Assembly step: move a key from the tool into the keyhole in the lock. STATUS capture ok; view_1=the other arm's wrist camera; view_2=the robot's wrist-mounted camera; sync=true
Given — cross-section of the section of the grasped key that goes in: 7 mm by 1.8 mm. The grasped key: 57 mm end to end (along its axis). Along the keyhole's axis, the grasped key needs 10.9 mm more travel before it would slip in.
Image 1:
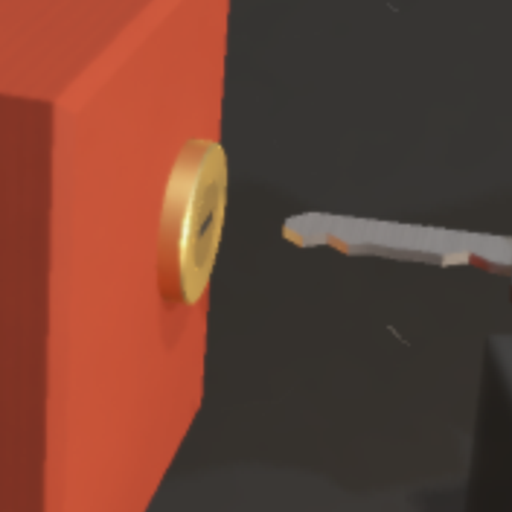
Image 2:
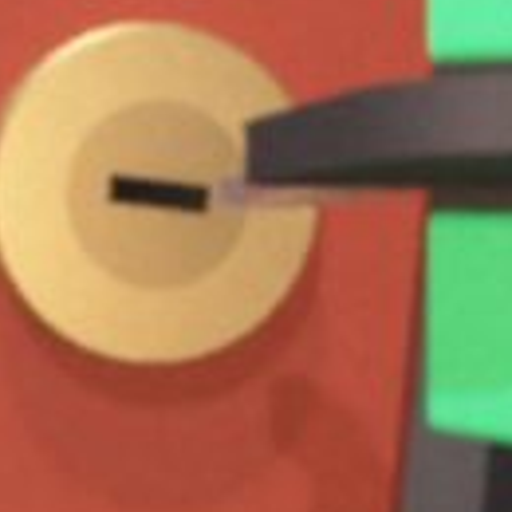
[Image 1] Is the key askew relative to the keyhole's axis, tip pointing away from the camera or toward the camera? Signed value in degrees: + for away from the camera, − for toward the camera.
1
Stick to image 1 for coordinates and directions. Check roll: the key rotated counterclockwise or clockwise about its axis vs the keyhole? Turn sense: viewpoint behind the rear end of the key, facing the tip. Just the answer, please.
counterclockwise
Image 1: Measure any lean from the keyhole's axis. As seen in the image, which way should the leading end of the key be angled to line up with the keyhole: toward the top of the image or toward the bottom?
top
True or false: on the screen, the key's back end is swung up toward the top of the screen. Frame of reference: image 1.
True
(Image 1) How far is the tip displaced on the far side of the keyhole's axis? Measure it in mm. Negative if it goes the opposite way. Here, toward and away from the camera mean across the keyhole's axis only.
3
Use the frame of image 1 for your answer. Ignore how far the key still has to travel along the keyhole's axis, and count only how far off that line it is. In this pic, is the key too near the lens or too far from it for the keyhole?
Too far
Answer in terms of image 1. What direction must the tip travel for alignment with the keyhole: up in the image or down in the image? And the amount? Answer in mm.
1 mm down
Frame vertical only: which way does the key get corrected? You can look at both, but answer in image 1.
Toward the bottom
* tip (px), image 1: (285, 227)
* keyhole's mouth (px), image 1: (205, 224)
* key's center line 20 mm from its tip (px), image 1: (428, 246)
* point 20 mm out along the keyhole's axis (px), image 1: (345, 248)
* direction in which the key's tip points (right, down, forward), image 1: [-0.94, -0.12, 0.32]
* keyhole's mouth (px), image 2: (159, 194)
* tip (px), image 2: (250, 195)
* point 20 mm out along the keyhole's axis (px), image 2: (251, 189)
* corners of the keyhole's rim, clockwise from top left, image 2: (109, 173), (211, 185), (208, 215), (106, 202)
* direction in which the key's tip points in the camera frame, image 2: [-0.39, 0.08, 0.92]
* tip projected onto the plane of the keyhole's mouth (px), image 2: (200, 197)
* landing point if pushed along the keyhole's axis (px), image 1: (211, 214)
